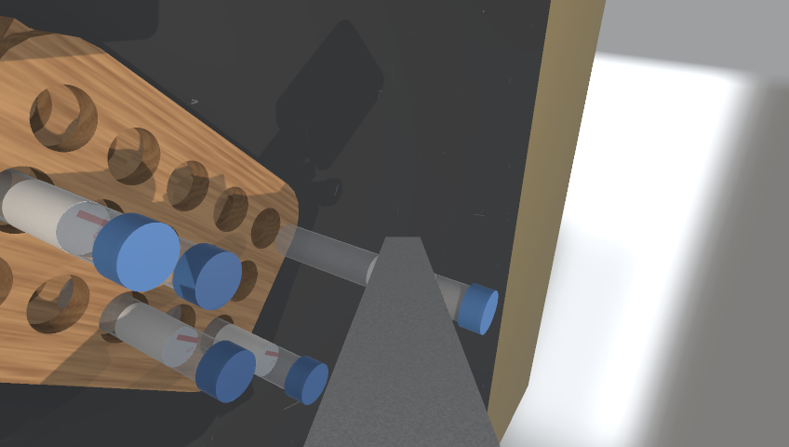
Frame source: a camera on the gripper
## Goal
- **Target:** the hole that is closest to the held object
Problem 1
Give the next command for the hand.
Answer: Shift the held object 1.3 mm away from the camera. Then slide it straight in.
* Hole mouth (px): (266, 228)
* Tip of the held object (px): (284, 238)
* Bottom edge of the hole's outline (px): (258, 248)
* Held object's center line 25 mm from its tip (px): (348, 261)
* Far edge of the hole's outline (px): (278, 232)
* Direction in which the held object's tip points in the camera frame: [-0.86, -0.27, 0.43]
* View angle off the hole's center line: 52°
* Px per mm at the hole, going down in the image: 3.0
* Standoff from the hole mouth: 9.5 mm
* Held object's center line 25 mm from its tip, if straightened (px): (348, 261)
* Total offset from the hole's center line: 1.8 mm
